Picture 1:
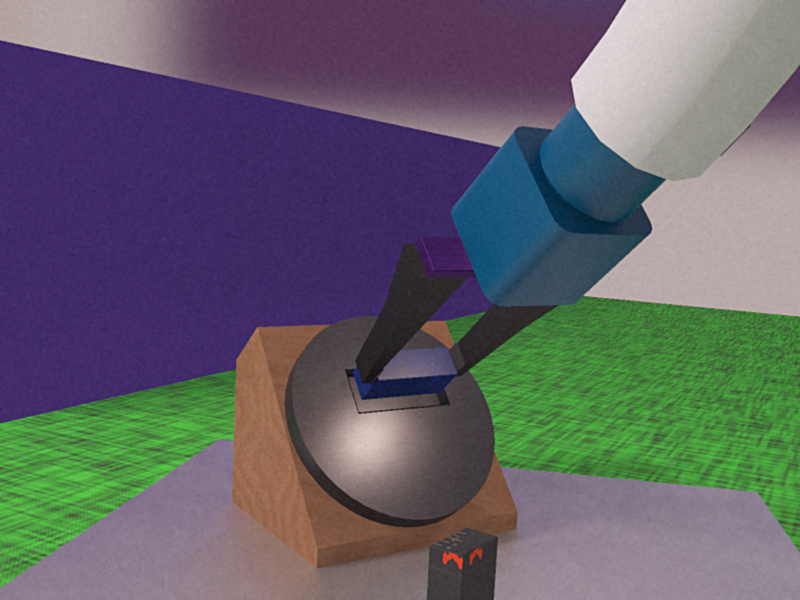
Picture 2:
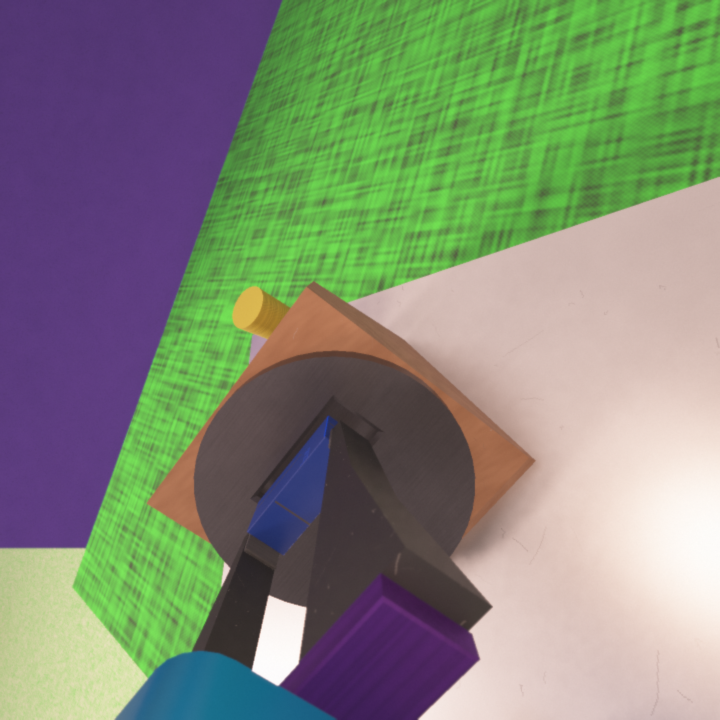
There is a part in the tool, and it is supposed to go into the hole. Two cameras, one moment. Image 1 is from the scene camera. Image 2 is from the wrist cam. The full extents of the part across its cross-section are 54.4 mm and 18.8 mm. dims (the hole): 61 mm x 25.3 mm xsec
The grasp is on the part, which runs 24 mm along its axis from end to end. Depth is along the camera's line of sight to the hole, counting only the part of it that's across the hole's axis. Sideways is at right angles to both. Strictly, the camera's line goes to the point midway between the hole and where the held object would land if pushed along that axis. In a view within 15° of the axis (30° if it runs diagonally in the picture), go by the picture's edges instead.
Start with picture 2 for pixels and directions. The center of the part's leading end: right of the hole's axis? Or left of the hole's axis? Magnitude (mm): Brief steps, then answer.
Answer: Leading end at x=309, y=470, hole at x=316, y=466
Gap along the axis ≈ 3.0 mm
Pushed straight in, it lands at x=309, y=467
Its miss has a component of 5.7 px left
Scale that way ≈ 2.16 px/mm
Offset = 5.7 / 2.16 = 2.6 mm
=> 2.6 mm left
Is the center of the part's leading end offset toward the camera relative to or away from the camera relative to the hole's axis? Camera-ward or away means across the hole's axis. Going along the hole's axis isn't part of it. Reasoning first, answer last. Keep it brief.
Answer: Picture 2: leading end at x=309, y=470, hole at x=316, y=466
Picture 1: leading end at x=396, y=382, hole at x=398, y=387
Let g be the gap along the axis, d the offset away from picture 2's camera, and s the offset to the right in picture 2
s ≈ -2.7 mm
In picture 2 it looks 2.6 mm out along the axis: 0.46 g + 0.89 d + 0.01 s = 2.6
In picture 1 it looks 1.2 mm out along the axis: 0.65 g - 0.76 d - 0.1 s = 1.2
Solving: g = 3.0 mm, d = 1.4 mm
=> Away
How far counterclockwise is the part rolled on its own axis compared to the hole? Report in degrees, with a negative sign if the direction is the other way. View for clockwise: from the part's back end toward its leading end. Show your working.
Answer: Across its leading end, its midline runs from x=292, y=459 to x=325, y=482
Matched to the hole, that would run from x=292, y=459 to x=325, y=482
So it's rolled about 0°
=> 0
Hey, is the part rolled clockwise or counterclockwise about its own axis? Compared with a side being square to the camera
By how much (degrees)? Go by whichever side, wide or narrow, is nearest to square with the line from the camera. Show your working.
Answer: Across its leading end, its midline runs from x=292, y=459 to x=325, y=482
Square to the camera, that would run from x=289, y=466 to x=329, y=475
So it's rolled about 25° clockwise
=> 25° clockwise
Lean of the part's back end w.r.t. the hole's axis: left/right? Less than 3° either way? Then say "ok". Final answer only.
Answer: ok
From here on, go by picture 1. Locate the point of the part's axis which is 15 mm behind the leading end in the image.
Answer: x=407, y=370
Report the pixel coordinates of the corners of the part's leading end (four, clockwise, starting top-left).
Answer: x=352, y=372, x=429, y=366, x=439, y=393, x=361, y=400
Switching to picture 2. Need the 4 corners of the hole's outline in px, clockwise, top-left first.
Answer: x=334, y=400, x=378, y=433, x=299, y=526, x=256, y=498
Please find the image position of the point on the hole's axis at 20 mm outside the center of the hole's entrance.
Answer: x=312, y=488
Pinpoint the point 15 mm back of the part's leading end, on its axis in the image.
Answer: x=305, y=487
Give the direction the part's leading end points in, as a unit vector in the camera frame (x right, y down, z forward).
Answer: [0.00, -0.25, 0.97]
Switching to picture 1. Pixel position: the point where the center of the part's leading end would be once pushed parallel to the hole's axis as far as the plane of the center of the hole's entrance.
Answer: x=394, y=385
